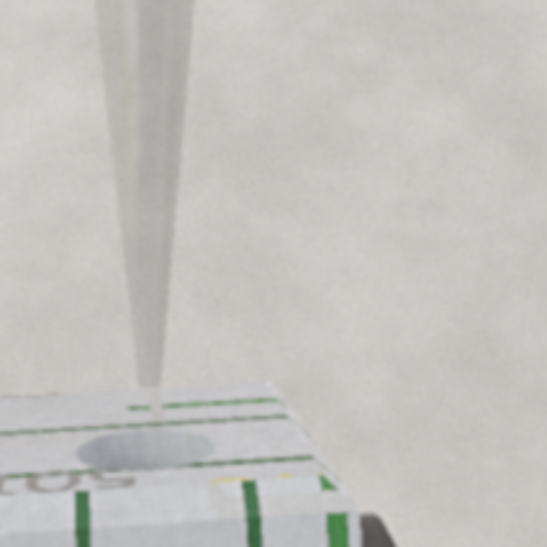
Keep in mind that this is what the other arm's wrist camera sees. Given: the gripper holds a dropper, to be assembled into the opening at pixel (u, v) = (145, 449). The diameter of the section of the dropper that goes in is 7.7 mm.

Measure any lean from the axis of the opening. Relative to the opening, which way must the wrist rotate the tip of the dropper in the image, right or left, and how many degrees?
Right, 2 degrees

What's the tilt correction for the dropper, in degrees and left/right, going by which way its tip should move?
2° right

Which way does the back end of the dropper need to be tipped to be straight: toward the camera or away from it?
The back end needs to be tipped away from the camera.

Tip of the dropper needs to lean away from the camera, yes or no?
No

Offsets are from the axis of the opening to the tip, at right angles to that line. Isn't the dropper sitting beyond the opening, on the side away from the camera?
Yes

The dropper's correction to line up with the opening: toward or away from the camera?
Toward

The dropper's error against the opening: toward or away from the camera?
Away
